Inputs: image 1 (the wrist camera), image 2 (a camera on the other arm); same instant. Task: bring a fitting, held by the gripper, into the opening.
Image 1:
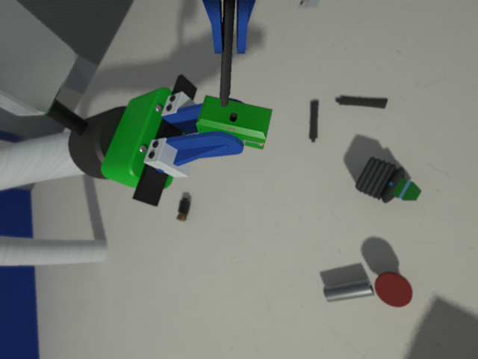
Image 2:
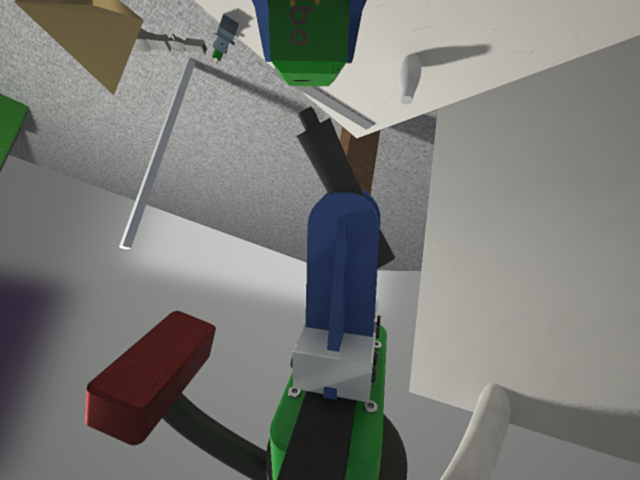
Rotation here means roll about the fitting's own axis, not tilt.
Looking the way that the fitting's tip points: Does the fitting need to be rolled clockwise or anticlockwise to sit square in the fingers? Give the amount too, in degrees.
Anticlockwise, 15°
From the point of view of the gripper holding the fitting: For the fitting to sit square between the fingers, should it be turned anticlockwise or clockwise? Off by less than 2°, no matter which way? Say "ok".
Anticlockwise
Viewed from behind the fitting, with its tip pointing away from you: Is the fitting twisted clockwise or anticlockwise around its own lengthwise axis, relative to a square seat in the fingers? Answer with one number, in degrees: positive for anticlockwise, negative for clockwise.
-15
